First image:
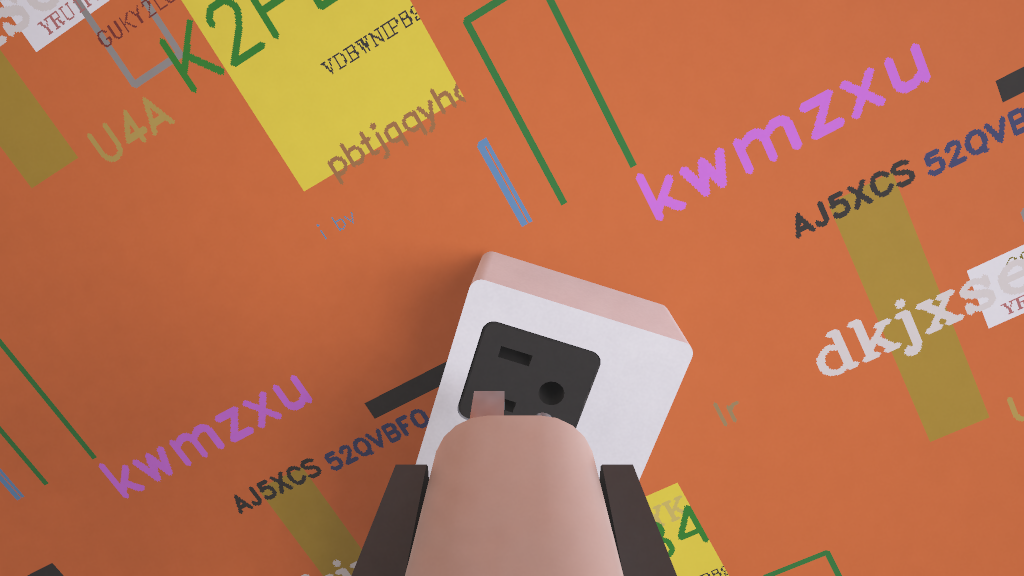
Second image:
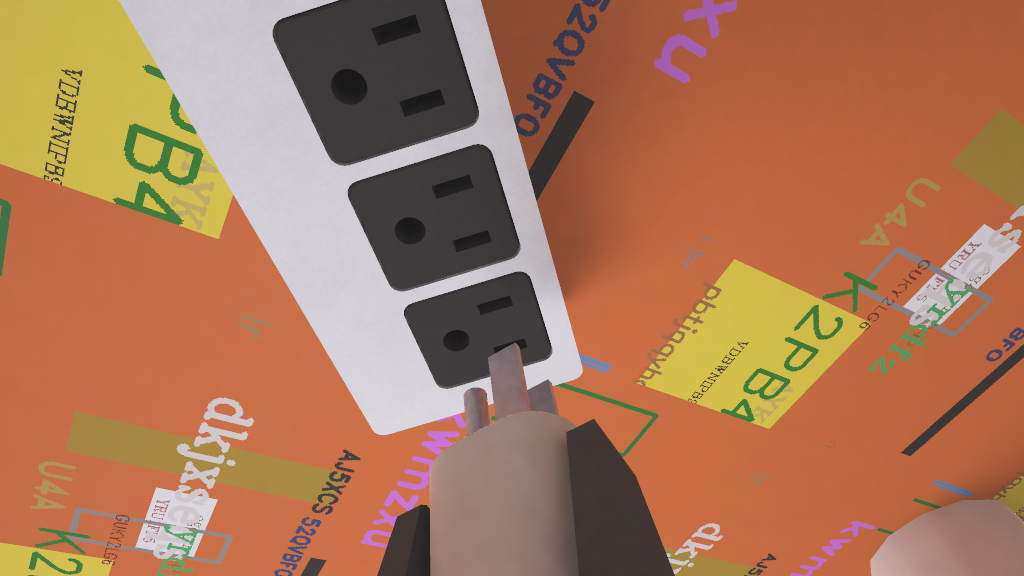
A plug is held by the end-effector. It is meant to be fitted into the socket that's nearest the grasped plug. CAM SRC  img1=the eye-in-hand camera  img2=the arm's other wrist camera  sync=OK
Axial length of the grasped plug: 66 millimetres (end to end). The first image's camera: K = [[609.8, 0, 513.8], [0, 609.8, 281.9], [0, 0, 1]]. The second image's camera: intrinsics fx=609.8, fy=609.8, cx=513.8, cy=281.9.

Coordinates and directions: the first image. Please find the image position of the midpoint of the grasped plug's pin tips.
[514, 422]
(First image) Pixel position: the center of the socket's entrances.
[527, 386]
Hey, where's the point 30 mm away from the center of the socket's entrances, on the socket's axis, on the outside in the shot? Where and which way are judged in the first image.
[524, 455]
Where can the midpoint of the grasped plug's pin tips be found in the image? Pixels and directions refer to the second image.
[499, 380]
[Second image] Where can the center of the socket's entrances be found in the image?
[481, 333]
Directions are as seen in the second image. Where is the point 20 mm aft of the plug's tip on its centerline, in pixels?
[510, 463]
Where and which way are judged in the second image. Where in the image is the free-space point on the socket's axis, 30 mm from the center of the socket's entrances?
[495, 431]
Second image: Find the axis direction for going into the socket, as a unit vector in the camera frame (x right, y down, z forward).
[-0.13, -0.54, 0.83]
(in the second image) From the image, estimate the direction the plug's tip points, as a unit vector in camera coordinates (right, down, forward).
[-0.12, -0.59, 0.80]
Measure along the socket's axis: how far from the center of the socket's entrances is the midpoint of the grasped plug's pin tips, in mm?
18 mm
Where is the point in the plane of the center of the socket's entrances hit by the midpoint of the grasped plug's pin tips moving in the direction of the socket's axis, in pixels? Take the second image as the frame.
[490, 328]
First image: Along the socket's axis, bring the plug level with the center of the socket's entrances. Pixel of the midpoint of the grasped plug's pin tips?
[517, 385]
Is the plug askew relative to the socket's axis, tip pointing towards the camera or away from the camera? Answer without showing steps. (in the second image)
towards
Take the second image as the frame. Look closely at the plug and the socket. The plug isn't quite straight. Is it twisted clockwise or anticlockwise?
anticlockwise
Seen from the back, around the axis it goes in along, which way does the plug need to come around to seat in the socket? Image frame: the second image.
Clockwise
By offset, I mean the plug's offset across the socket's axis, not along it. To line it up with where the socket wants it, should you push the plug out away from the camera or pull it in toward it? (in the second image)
Push out
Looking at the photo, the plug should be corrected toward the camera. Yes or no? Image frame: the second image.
No
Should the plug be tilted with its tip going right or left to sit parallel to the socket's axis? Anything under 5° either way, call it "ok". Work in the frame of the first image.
ok
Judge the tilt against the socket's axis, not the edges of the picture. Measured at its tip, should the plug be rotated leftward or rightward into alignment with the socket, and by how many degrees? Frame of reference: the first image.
Rightward, 2°
